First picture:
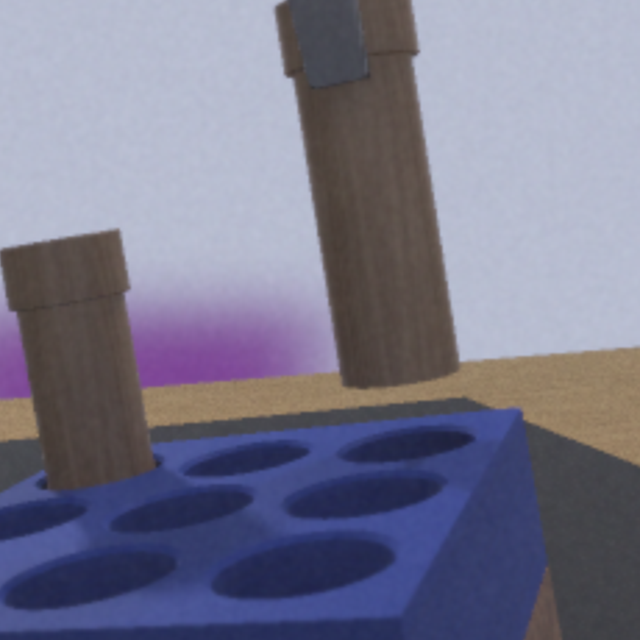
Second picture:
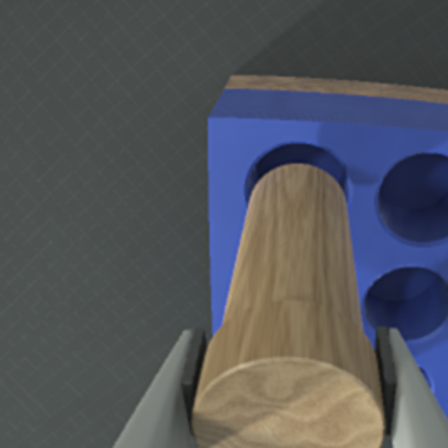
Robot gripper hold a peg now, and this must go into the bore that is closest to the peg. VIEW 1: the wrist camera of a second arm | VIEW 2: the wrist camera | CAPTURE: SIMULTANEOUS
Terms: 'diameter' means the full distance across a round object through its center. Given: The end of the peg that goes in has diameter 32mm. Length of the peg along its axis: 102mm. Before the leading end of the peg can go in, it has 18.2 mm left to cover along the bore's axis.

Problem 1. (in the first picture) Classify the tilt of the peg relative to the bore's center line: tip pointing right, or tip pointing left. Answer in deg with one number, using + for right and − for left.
-0.7

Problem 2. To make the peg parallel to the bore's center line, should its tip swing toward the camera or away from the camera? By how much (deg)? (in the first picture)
away, 0.2 degrees
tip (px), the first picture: (400, 375)
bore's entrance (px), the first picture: (407, 443)
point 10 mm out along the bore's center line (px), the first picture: (401, 406)
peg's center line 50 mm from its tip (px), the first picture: (371, 190)
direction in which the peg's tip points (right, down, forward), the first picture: [0.16, 0.99, 0.03]
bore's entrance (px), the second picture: (298, 191)
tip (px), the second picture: (297, 209)
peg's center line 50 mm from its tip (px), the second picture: (294, 288)
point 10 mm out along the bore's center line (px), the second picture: (298, 202)
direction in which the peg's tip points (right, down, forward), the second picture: [0.02, -0.56, 0.83]
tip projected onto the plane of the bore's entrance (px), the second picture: (298, 188)
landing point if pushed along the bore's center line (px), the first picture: (412, 442)
